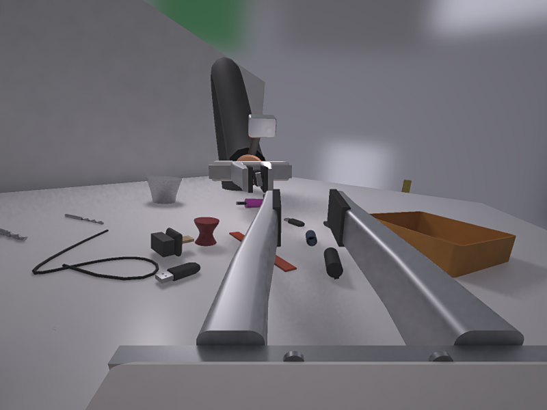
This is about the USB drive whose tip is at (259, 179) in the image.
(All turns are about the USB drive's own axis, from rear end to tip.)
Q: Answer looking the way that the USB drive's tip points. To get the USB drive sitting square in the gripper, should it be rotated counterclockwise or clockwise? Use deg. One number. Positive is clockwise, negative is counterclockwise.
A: -10

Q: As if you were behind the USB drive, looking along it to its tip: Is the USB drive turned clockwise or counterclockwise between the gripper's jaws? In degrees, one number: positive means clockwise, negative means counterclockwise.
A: 10

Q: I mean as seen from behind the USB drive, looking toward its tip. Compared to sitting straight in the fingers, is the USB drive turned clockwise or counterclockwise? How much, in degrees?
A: Clockwise, 10 degrees
